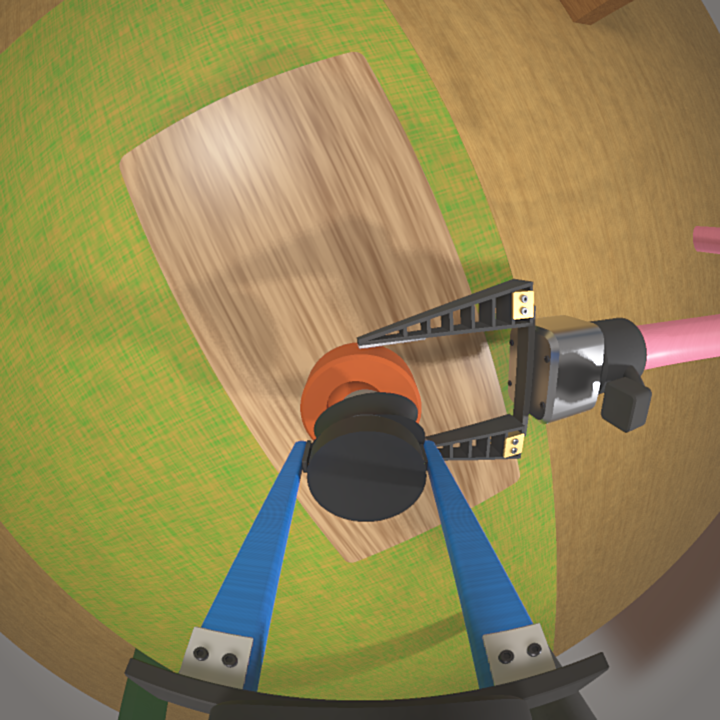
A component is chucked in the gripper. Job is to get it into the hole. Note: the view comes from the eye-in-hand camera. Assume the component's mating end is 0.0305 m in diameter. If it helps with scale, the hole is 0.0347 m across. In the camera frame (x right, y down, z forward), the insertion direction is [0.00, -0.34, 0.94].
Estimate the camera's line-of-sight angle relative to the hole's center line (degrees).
28°

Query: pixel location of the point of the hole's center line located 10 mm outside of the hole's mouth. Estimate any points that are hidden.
(355, 416)

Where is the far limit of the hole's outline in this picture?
(356, 432)

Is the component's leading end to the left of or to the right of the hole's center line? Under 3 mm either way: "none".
Right

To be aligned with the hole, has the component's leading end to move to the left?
Yes

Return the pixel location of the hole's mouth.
(356, 408)

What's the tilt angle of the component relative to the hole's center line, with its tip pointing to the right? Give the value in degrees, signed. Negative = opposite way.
0

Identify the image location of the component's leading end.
(365, 412)

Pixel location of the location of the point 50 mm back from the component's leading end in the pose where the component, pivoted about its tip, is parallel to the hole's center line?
(366, 466)

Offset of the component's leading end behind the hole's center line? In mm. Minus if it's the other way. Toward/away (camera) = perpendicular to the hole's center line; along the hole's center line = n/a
-1

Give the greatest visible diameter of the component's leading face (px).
51 px

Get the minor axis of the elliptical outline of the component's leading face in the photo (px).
44 px

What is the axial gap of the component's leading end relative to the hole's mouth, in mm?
8 mm

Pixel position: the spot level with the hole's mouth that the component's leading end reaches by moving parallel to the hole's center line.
(364, 406)

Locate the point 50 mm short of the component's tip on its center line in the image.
(366, 466)

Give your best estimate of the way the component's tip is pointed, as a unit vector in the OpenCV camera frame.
[0.00, -0.34, 0.94]

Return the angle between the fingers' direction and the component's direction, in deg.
0°
